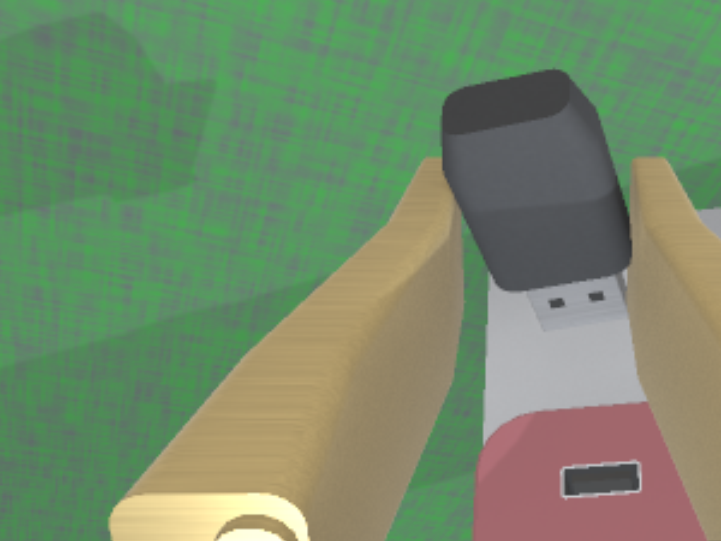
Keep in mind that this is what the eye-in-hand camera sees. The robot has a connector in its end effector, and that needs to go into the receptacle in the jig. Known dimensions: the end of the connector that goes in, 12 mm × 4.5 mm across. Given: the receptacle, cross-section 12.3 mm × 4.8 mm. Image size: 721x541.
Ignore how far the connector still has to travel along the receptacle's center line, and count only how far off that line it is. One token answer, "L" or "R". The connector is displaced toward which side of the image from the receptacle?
R
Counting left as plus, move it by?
2.9 mm
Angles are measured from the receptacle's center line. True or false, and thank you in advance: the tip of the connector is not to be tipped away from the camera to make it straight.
False
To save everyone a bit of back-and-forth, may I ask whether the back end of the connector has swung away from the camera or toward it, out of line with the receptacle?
Away
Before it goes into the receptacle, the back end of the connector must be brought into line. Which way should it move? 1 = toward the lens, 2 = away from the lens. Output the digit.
1
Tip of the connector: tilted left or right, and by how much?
Right by 6°
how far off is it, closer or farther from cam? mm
farther, 2.9 mm
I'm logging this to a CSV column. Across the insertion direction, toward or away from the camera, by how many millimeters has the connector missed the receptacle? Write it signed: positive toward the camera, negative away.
-2.9
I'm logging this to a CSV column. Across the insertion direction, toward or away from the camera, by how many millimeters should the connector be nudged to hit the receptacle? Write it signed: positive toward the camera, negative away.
2.9
